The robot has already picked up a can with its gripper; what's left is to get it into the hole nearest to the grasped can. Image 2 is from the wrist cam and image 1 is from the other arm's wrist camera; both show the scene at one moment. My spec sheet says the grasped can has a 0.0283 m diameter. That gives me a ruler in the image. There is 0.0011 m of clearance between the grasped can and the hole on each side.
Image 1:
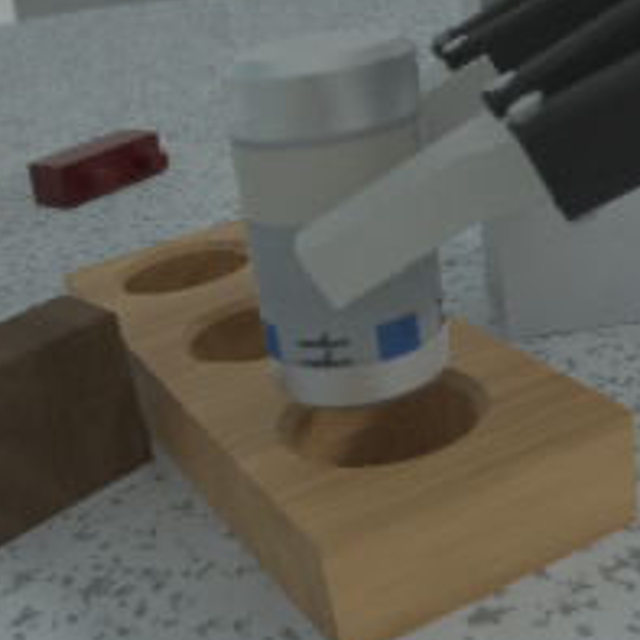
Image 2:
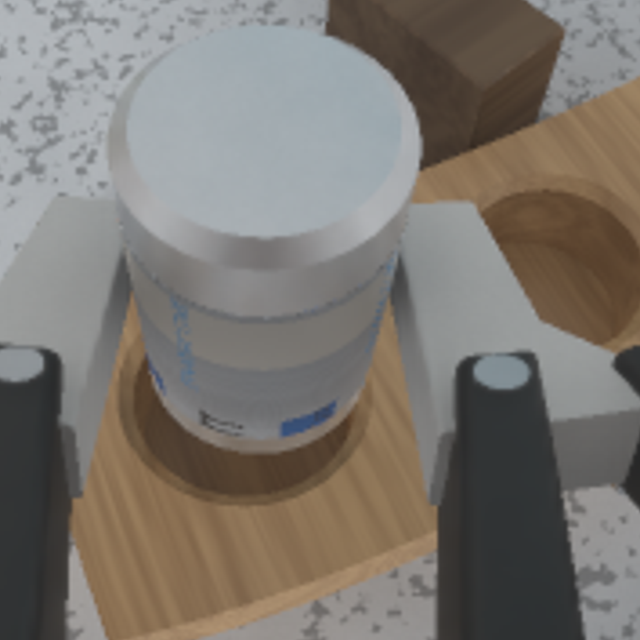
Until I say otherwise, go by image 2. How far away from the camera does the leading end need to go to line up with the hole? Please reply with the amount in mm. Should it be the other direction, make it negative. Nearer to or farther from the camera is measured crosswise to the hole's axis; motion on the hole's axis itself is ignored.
-2.0
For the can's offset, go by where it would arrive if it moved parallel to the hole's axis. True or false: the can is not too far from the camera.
False
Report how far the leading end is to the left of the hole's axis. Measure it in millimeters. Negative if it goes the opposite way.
-1.9
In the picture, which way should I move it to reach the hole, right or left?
left
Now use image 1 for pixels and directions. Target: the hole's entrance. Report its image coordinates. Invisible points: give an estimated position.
[381, 411]
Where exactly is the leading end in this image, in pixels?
[362, 374]
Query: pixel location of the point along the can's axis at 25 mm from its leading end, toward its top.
[340, 225]
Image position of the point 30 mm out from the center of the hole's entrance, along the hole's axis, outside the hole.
[355, 233]
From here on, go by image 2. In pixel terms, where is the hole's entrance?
[244, 390]
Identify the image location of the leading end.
[259, 361]
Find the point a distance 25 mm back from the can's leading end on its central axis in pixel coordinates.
[261, 273]
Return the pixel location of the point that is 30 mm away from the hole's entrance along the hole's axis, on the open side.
[244, 292]
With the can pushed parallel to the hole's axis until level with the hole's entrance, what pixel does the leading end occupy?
[258, 377]
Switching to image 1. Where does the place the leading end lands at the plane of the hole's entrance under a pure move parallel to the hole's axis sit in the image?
[368, 408]
